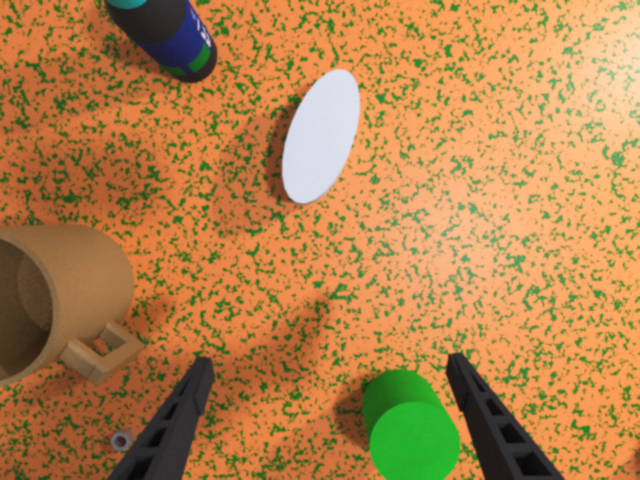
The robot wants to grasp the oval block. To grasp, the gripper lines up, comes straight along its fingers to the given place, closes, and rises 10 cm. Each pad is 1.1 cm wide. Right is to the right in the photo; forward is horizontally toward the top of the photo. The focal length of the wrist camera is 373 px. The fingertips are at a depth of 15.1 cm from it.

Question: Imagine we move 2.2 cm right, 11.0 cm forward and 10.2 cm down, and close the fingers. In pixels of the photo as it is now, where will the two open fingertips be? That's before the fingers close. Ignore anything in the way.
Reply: [291, 141] and [434, 137]

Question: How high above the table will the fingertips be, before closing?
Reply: 1.5 cm

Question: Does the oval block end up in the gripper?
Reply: No

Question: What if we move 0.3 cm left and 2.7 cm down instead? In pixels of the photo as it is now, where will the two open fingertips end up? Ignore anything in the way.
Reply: [225, 343] and [422, 340]

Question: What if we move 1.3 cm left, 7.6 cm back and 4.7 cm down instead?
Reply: [217, 468] and [391, 466]

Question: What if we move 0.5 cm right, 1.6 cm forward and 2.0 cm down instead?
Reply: [237, 315] and [445, 311]

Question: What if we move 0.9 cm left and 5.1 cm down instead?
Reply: [225, 329] and [399, 326]

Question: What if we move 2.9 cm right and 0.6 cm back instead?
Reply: [283, 382] and [517, 379]

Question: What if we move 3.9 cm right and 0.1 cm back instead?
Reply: [309, 369] and [544, 365]

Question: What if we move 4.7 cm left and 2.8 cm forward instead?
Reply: [96, 298] and [329, 294]
